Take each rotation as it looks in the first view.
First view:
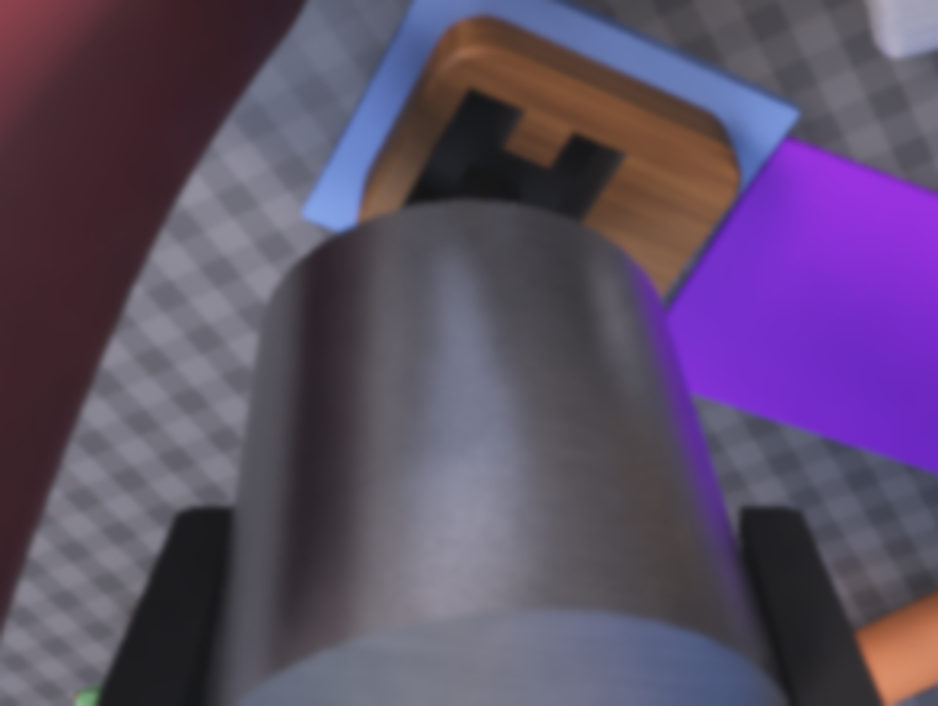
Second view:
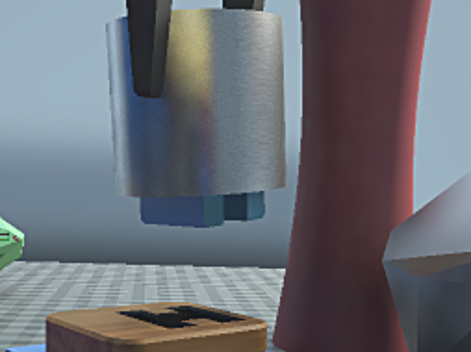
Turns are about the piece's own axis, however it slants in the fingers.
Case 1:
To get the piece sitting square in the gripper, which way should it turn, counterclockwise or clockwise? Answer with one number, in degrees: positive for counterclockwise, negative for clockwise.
19
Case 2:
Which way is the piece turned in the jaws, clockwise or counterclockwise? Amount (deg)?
19 degrees clockwise
